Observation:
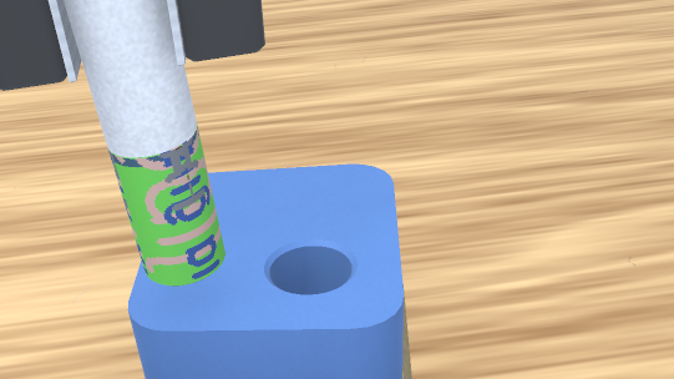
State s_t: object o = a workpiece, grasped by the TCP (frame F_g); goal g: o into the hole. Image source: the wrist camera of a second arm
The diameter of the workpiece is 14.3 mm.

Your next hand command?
Tilt the workpiece's back end 3° right, pivoting on its tip. Shift the workpiece 21.7 mm right and 4.8 mm away from the camera. Then push it straight in.
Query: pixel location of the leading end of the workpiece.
(184, 261)
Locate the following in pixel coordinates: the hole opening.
(310, 265)
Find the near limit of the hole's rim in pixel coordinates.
(315, 290)
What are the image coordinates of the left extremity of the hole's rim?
(269, 271)
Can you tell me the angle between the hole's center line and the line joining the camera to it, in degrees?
53°
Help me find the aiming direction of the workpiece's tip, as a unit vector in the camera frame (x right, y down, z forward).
[0.23, 0.77, 0.60]
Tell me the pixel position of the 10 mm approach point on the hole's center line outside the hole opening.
(306, 219)
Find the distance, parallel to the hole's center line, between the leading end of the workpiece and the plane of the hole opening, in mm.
8.0 mm
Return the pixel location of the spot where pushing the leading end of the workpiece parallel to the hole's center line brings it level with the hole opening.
(191, 297)
